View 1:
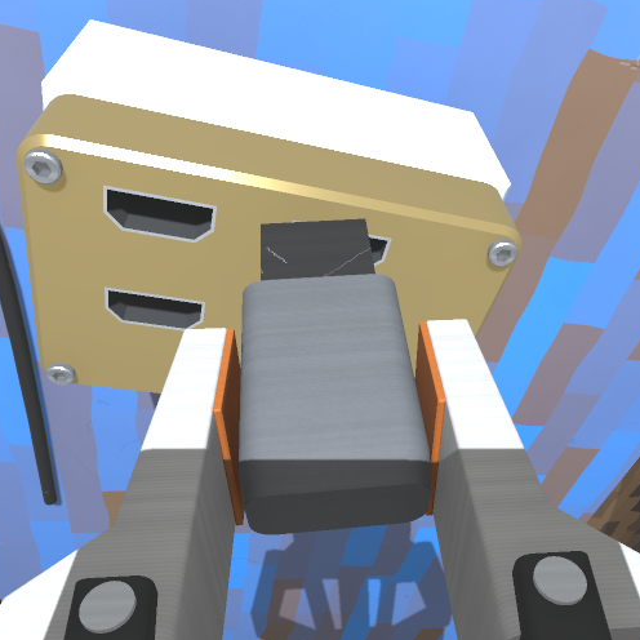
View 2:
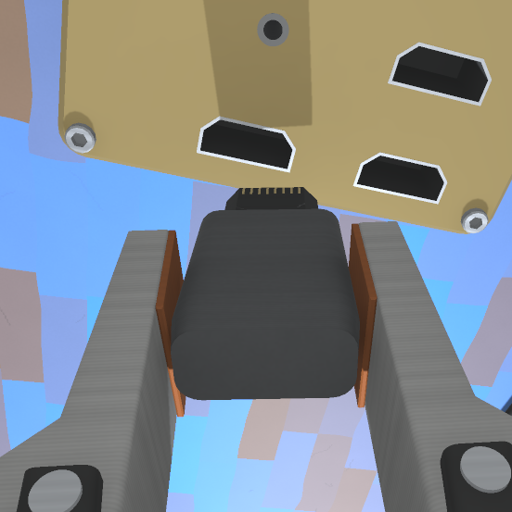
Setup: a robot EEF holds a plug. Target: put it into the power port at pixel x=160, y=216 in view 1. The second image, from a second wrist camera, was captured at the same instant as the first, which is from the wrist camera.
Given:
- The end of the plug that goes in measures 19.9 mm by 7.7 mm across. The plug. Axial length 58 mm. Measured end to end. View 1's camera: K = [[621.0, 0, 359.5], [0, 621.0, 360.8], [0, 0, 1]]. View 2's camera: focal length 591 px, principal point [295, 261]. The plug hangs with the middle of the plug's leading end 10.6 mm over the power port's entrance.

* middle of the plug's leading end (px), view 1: [314, 236]
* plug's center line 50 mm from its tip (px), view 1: [334, 458]
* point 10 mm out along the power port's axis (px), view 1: [152, 243]
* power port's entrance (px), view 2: [402, 177]
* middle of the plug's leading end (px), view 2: [272, 203]
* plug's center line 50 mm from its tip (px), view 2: [266, 330]
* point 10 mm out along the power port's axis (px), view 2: [411, 196]
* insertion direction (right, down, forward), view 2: [-0.04, -0.55, 0.83]
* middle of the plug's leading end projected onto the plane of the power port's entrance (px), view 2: [271, 182]
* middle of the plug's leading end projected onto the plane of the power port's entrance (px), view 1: [312, 208]
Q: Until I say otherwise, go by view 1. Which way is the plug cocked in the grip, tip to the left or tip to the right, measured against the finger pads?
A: left
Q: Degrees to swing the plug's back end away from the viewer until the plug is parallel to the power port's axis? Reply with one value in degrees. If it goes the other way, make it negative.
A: -5.8
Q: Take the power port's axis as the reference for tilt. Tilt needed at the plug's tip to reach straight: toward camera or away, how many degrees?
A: Away, 5.8°
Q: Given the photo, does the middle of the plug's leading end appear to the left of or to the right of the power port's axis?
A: right
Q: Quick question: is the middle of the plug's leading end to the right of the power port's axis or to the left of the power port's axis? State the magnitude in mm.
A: right, 30.2 mm
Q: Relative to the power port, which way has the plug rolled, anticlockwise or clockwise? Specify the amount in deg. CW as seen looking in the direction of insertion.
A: anticlockwise, 14.4 degrees
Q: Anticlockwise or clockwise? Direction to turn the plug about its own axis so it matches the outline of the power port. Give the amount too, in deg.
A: clockwise, 14.4 degrees
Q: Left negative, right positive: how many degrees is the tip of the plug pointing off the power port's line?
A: -2.7°
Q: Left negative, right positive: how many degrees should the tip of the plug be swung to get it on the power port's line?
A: 2.7°
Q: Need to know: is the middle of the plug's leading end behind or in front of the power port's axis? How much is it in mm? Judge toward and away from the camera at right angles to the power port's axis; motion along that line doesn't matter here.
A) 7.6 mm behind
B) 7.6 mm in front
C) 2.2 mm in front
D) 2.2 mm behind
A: B
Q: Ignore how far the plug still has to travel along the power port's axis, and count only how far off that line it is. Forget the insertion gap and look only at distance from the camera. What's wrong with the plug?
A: Too close to the camera.
